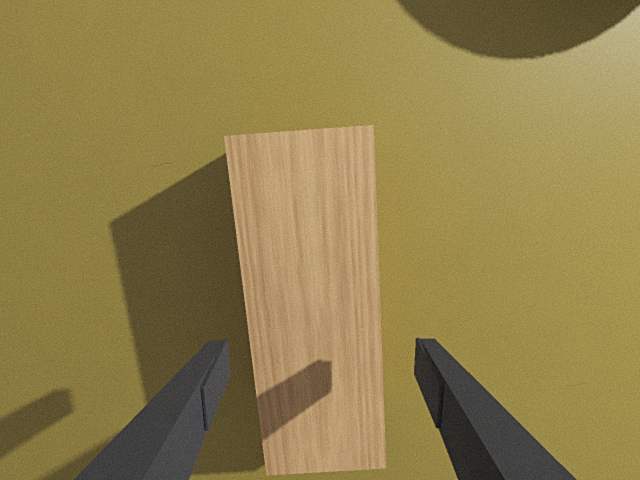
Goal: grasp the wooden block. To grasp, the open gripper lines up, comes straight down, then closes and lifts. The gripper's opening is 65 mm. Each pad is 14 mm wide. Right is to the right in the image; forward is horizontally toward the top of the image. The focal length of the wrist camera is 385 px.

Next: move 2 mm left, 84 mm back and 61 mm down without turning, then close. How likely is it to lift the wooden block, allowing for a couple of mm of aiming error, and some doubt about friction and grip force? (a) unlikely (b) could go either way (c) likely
a
